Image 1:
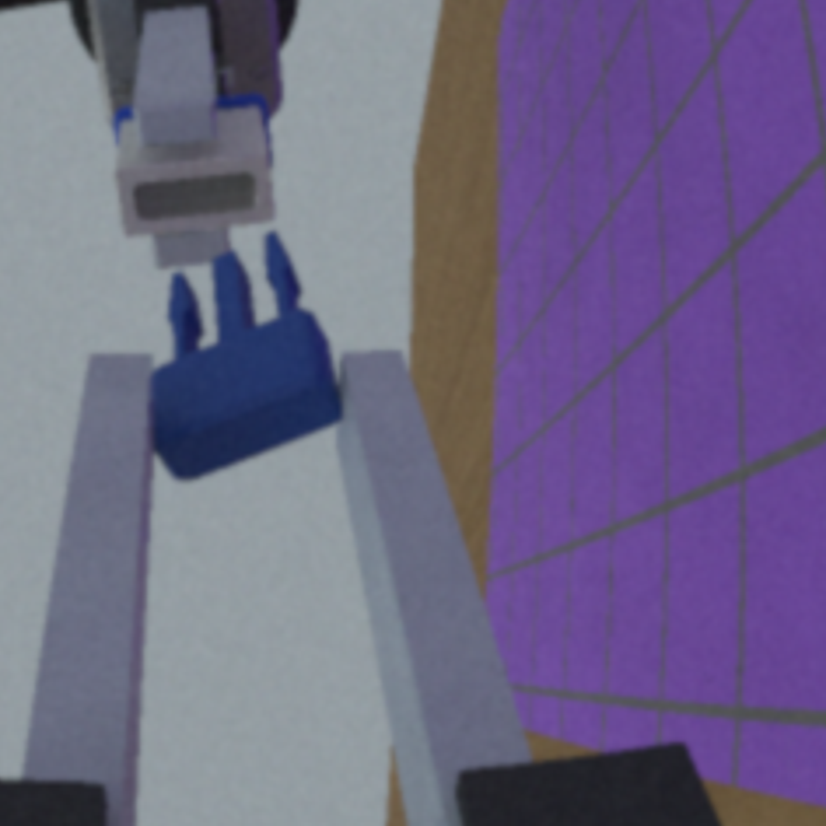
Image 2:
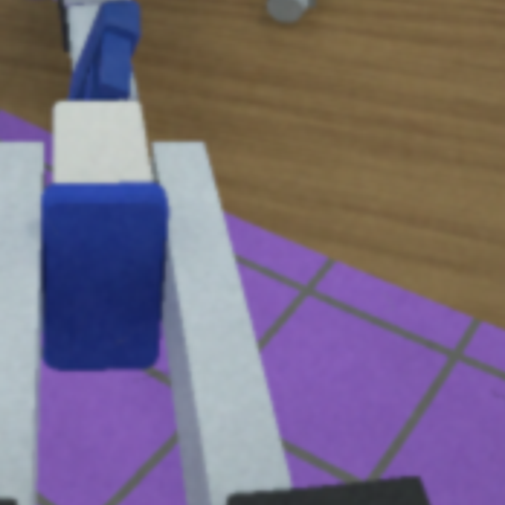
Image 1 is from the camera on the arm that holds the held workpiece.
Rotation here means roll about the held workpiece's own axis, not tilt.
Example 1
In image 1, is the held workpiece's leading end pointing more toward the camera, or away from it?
away

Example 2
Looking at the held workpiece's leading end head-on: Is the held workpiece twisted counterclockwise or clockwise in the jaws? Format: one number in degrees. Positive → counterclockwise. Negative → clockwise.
-25

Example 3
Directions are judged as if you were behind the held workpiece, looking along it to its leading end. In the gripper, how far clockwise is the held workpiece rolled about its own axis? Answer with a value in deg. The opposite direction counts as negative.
-25

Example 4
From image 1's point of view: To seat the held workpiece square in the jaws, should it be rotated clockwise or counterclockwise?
clockwise
